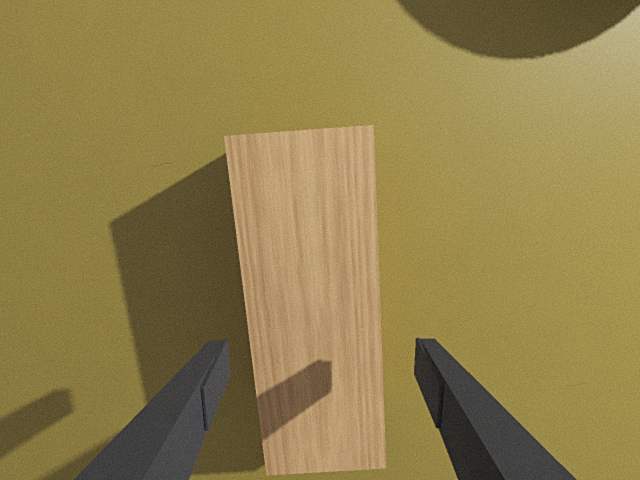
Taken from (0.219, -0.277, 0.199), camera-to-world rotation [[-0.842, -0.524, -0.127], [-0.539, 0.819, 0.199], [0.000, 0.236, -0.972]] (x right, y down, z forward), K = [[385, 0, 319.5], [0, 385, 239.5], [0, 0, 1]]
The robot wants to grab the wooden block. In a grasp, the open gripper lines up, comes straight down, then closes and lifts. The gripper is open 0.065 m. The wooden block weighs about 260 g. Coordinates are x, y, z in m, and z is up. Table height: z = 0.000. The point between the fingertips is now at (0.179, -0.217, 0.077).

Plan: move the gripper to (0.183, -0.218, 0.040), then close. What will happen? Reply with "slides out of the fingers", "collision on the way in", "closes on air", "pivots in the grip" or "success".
success
